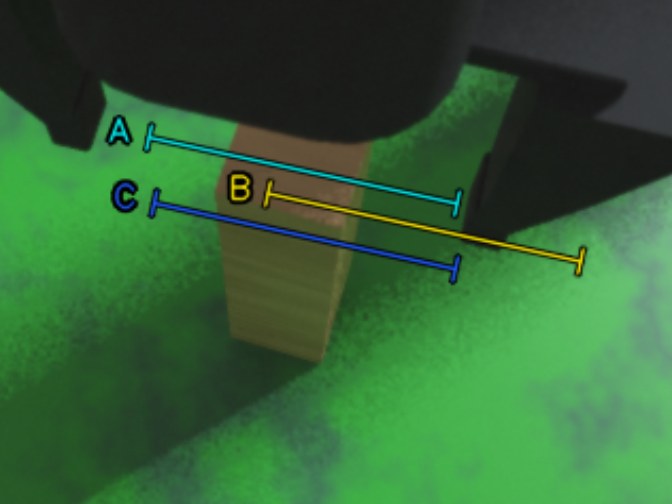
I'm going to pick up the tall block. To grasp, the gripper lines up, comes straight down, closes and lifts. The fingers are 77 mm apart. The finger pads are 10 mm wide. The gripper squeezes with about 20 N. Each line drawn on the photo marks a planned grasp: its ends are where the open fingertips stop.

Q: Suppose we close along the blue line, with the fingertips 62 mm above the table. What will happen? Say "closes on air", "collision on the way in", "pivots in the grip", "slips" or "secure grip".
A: secure grip
